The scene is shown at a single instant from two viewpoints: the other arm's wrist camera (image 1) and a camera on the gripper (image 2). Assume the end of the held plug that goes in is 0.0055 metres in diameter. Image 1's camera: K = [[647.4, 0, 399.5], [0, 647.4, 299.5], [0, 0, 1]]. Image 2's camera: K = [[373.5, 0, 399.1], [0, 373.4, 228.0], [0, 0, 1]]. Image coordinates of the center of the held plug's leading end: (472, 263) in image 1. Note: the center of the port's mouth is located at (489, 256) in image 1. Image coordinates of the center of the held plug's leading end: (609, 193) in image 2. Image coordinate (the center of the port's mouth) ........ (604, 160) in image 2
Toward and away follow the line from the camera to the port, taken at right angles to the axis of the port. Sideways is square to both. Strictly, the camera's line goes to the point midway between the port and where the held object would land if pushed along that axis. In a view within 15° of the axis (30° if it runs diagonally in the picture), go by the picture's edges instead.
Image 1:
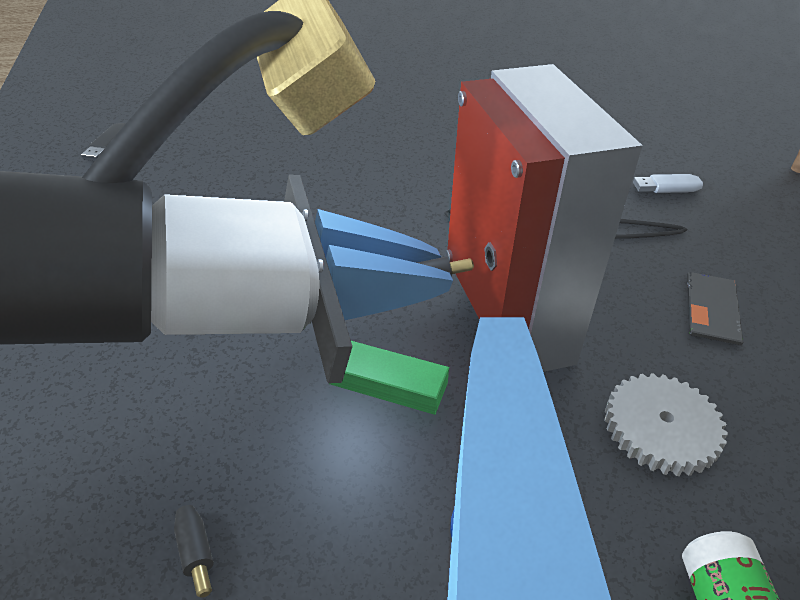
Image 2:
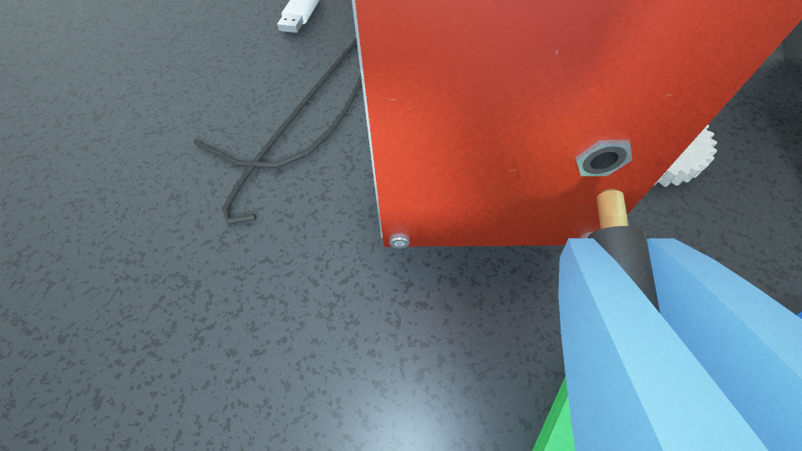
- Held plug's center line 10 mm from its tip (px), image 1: (451, 268)
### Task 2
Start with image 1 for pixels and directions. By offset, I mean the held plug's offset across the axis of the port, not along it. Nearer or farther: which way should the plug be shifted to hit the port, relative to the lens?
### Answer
Nearer
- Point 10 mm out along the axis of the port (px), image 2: (617, 194)
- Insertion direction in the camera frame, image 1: [0.96, -0.17, 0.21]
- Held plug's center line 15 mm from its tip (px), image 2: (618, 253)
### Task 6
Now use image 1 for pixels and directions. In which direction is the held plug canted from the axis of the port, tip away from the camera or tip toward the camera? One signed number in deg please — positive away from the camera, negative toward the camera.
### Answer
-9
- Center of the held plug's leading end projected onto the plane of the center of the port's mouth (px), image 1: (489, 261)
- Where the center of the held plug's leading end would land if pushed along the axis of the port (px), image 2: (599, 167)
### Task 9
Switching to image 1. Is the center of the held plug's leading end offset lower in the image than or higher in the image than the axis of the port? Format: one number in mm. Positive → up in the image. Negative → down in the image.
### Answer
-1.9
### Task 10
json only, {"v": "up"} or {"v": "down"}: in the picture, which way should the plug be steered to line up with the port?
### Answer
{"v": "up"}
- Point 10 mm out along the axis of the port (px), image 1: (468, 260)
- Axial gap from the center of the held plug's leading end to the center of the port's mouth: 7.8 mm
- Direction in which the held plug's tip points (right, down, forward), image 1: [0.98, -0.20, 0.04]
